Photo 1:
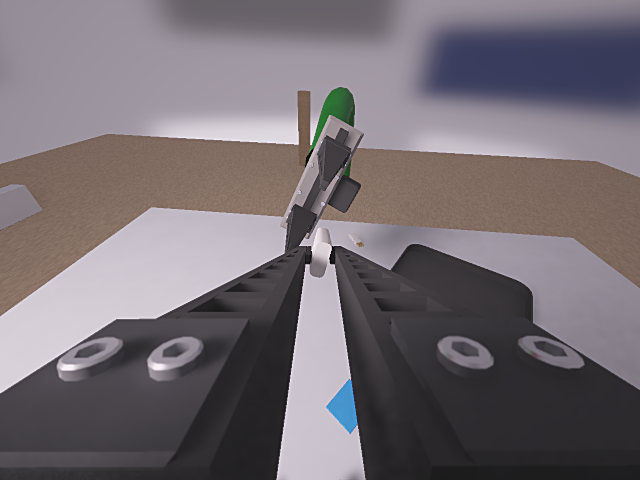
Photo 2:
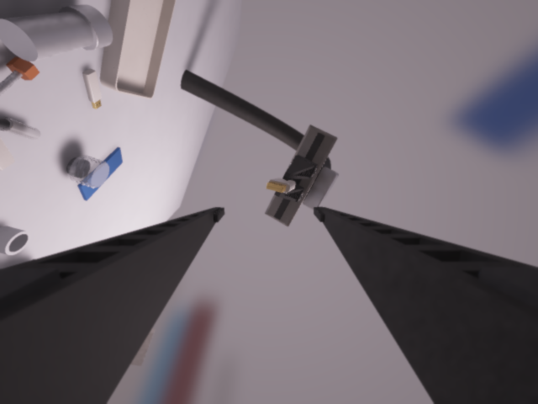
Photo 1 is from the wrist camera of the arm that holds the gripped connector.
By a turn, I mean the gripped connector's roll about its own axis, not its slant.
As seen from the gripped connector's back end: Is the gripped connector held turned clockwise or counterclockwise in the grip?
clockwise

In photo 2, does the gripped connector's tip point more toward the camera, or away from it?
toward
